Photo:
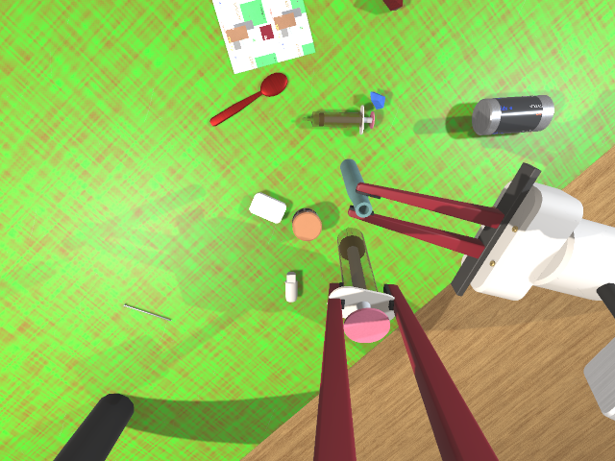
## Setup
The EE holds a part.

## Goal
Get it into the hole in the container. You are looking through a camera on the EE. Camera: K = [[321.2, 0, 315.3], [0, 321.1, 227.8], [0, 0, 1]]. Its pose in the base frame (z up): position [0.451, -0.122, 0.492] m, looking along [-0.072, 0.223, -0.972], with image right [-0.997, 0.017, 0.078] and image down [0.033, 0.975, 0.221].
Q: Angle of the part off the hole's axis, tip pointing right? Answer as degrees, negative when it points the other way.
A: 1
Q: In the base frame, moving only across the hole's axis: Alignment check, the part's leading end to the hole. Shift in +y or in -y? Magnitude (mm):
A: 15.9 mm -y
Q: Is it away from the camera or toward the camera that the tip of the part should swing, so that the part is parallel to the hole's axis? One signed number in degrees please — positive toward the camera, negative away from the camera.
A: 0
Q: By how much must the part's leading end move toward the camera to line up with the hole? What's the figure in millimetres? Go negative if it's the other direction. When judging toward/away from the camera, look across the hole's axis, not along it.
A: 12.5
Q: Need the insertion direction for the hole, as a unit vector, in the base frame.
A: [-0.05, -0.28, -0.96]
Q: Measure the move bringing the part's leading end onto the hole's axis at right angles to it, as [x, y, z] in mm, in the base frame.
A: [-10.9, -15.9, 5.3]
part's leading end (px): (348, 229)
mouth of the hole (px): (363, 210)
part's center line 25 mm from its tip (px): (351, 246)
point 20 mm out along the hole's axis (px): (368, 222)
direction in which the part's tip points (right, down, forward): [-0.01, -0.50, 0.87]
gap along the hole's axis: 0.2 mm
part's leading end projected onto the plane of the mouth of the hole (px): (348, 229)
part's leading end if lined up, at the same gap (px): (363, 210)
